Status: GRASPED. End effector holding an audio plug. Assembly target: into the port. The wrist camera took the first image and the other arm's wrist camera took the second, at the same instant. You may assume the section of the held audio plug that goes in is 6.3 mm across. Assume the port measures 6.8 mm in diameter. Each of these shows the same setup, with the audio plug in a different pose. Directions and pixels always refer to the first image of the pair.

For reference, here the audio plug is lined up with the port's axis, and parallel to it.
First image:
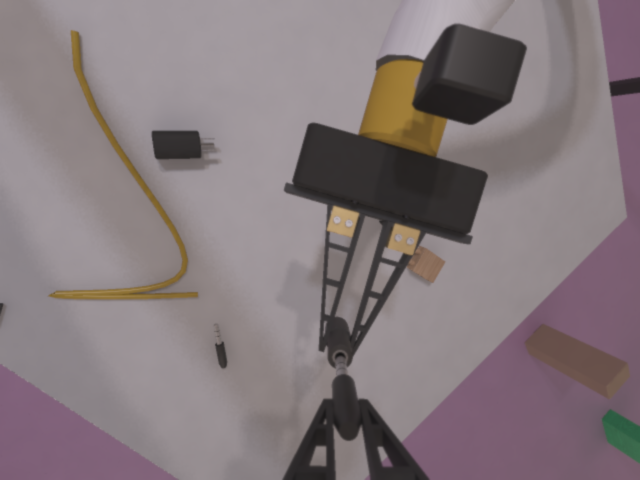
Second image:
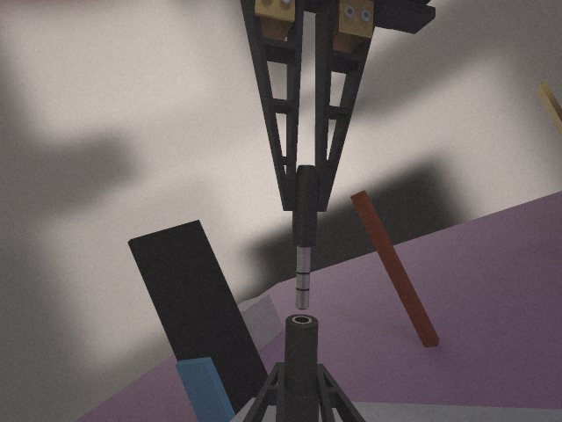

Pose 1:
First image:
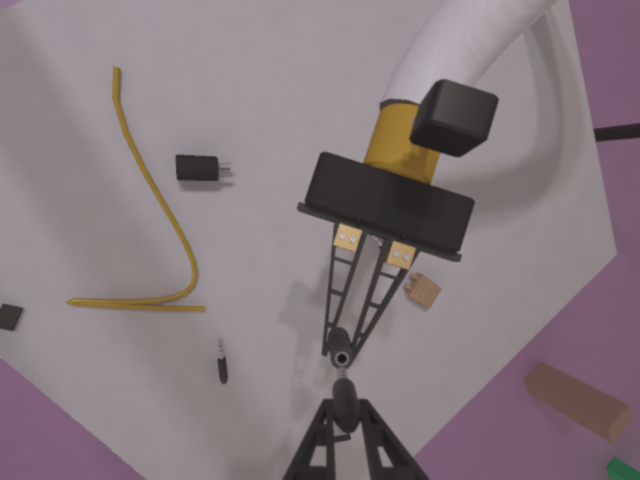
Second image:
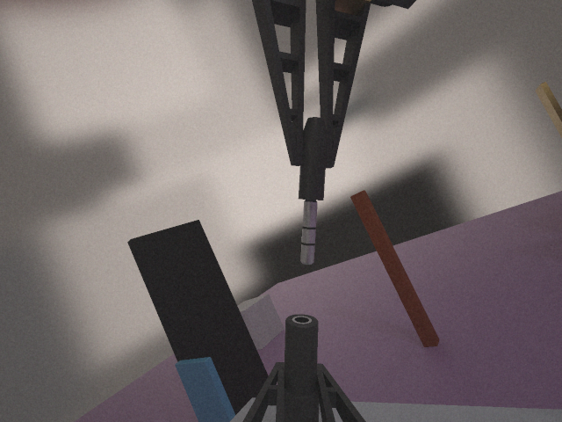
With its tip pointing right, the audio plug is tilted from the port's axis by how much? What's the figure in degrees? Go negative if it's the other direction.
0

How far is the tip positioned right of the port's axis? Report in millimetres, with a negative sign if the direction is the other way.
-2

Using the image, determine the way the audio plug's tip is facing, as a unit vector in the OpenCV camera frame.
[0.03, 0.10, 0.99]

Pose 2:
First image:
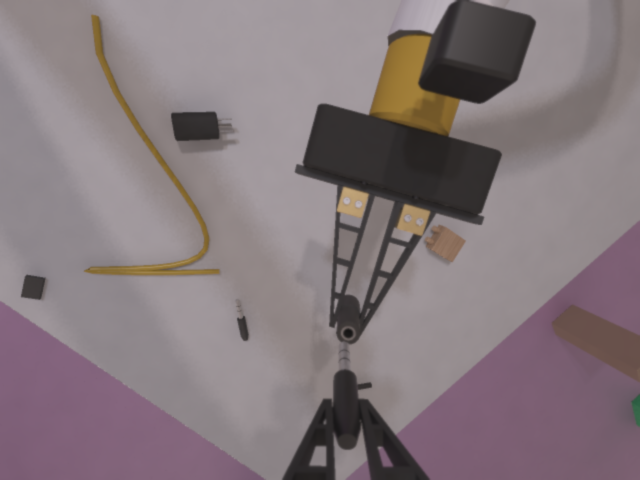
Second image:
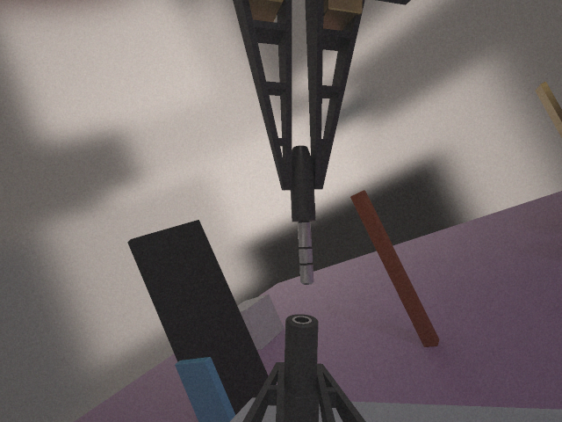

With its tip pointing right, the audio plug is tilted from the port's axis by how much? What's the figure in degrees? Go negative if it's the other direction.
-2

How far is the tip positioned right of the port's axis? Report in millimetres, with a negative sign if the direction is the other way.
-3

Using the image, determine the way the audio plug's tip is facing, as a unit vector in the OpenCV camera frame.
[0.05, -0.25, 0.97]

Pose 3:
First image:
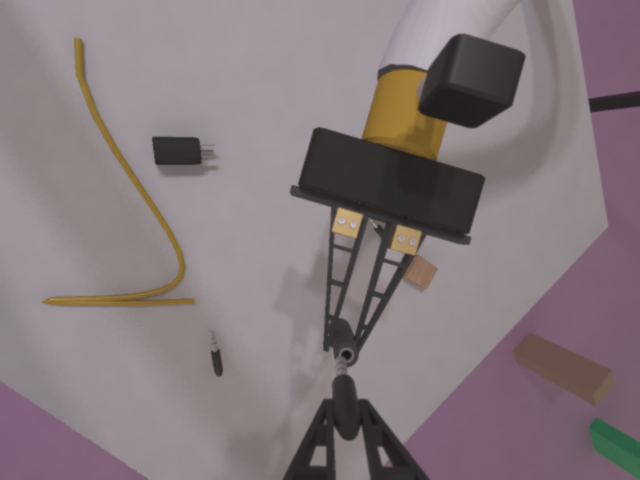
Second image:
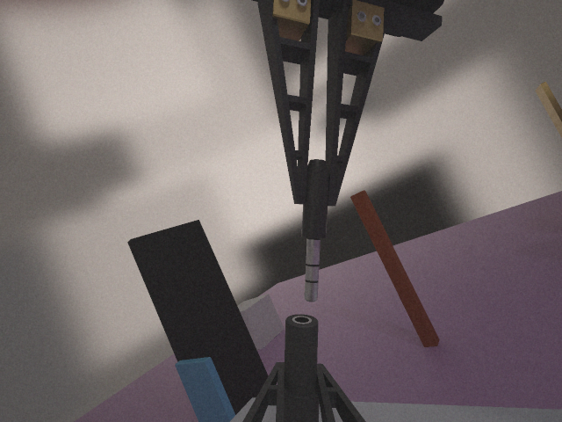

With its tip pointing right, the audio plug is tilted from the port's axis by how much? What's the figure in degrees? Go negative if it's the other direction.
+2

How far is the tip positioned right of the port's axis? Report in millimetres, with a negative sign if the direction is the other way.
-4

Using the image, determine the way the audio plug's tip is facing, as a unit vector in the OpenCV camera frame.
[0.02, -0.04, 1.00]

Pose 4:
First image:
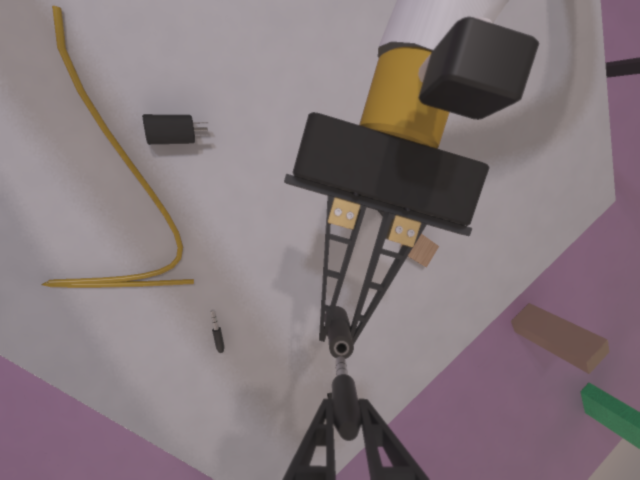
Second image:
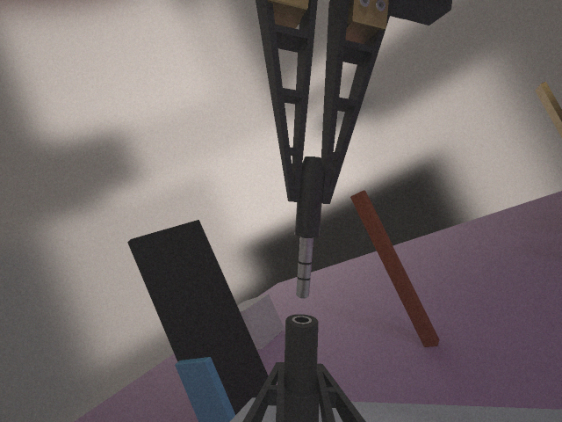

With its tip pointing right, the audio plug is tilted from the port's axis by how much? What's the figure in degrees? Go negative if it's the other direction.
+1

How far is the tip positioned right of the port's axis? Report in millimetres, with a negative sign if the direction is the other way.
-2

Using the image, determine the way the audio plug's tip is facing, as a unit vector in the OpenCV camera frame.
[0.02, -0.04, 1.00]
